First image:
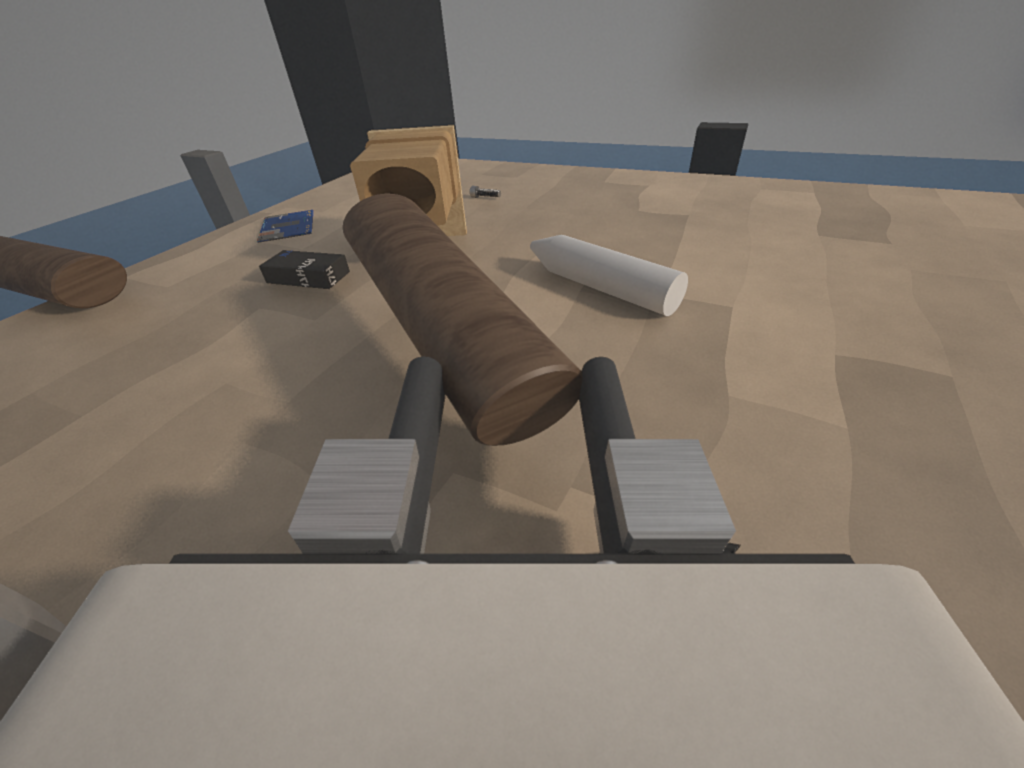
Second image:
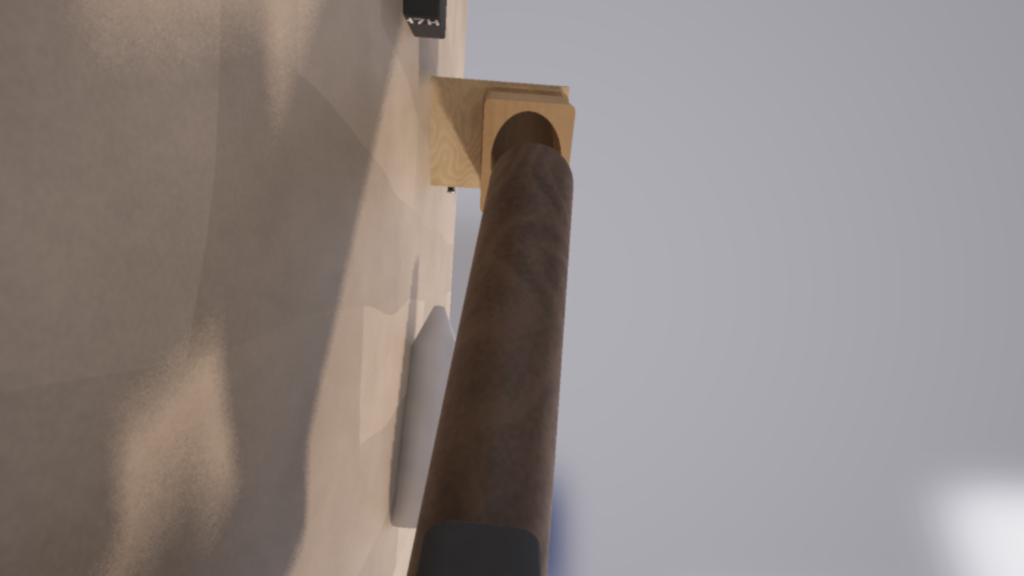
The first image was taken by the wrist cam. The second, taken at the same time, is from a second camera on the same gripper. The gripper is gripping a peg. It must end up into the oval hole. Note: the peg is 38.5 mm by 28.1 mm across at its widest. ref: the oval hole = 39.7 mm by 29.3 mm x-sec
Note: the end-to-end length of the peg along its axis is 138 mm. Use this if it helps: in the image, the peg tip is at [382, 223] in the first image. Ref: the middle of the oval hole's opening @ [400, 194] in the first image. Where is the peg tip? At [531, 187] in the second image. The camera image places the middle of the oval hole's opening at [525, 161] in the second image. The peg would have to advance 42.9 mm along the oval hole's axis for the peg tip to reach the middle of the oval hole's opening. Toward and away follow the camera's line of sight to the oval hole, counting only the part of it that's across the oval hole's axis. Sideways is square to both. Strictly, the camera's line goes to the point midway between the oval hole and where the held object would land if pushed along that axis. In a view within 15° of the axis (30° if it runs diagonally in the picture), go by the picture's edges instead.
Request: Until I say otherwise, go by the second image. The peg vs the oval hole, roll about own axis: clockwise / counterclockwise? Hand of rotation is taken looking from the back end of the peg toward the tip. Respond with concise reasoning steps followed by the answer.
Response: Across its tip, its midline runs from [493, 181] to [568, 193]
Matched to the oval hole, that would run from [493, 182] to [568, 191]
So it's rolled about 3° clockwise
=> clockwise
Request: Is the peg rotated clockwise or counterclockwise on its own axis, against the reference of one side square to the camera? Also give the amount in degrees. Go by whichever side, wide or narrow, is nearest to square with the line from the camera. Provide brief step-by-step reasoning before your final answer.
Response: Across its tip, its midline runs from [493, 181] to [568, 193]
Square to the camera, that would run from [493, 182] to [568, 192]
So it's rolled about 2° clockwise
=> clockwise, 2 deg
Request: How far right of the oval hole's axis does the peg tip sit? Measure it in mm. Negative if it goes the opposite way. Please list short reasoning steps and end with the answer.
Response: Tip at [531, 187], oval hole at [525, 161]
Gap along the axis ≈ 42.9 mm
Pushed straight in, it lands at [526, 161]
Its miss has a component of 0.1 px right
Scale that way ≈ 2.42 px/mm
Offset = 0.1 / 2.42 = 0.0 mm
=> 0.0
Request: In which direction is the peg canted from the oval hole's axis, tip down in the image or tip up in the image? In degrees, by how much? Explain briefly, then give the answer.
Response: Tip at [531, 187]
50 mm back along its center line: [513, 311]
If it were straight, that would be at [540, 237]
The difference has a component of 83.9 px down in the image
At about 3.48 px/mm, that's 83.9 / 3.48 = 24.1 mm
Its back end leans asin(24.1 / 50) = 29° that way, so its tip points up in the image
=> up, 29 deg
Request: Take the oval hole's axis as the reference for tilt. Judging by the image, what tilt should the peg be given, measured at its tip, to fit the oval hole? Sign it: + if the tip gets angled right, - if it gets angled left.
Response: -7°
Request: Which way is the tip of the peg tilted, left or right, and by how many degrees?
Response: Right, 7 degrees
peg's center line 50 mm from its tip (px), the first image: [421, 270]
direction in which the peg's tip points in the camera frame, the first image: [-0.49, -0.61, 0.62]
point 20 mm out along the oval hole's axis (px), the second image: [527, 172]
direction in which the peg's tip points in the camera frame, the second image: [0.12, -0.81, 0.58]
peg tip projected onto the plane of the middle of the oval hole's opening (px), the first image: [400, 194]
